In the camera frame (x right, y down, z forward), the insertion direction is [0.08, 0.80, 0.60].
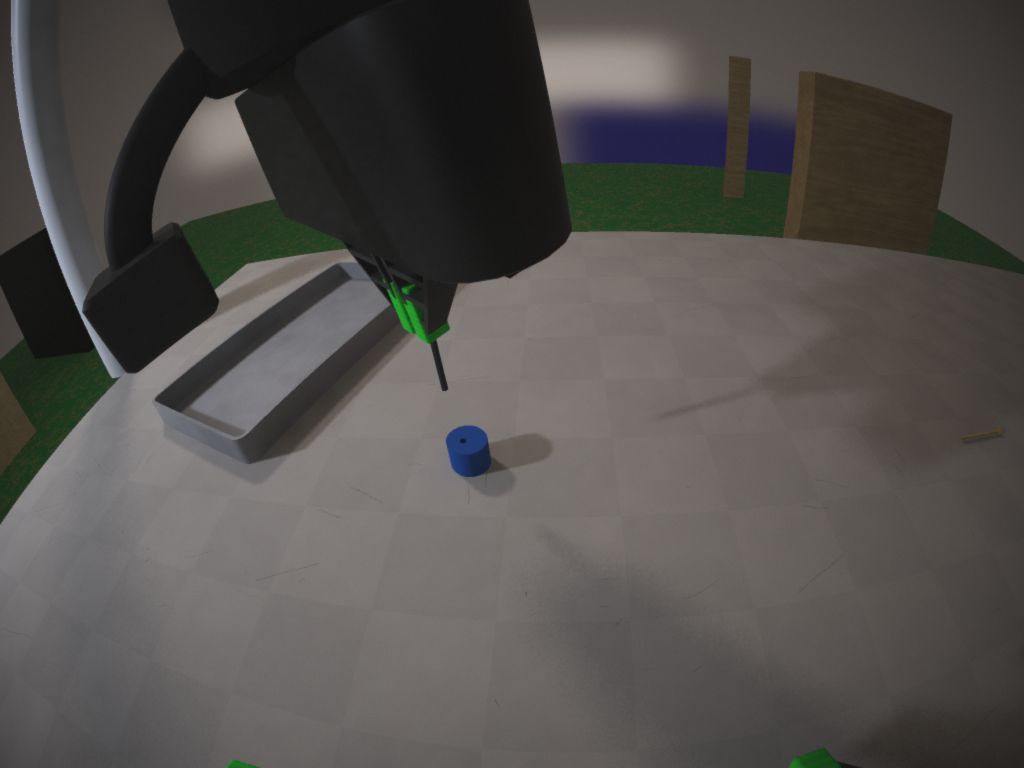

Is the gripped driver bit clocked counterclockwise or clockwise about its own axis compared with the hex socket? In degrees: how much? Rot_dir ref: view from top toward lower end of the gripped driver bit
Can't tell exactly from this view: somewhere between 36 deg clockwise and 16 deg counterclockwise. I'd look again from closer, or from another side.

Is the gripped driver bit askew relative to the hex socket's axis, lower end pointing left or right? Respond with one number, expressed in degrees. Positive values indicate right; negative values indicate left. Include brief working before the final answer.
Lower end at (445, 389)
20 mm back along its center line: (435, 350)
If it were straight, that would be at (437, 349)
The difference has a component of 1.9 px left
At about 2.52 px/mm, that's 1.9 / 2.52 = 0.8 mm
Its top leans asin(0.8 / 20) = 2° that way, so its lower end points right
So: 2

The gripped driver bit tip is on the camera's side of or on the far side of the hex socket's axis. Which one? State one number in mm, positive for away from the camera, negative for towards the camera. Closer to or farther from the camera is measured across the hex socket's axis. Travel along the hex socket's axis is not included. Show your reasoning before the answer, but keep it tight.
Lower end at (445, 389), hex socket at (463, 440)
Gap along the axis ≈ 32.2 mm
Pushed straight in, it lands at (456, 444)
Its miss has a component of 2.4 px towards the camera
Scale that way ≈ 1.46 px/mm
Offset = 2.4 / 1.46 = 1.6 mm
So: -1.6
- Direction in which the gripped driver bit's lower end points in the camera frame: [0.11, 0.78, 0.61]
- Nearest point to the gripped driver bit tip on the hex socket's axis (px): (452, 385)
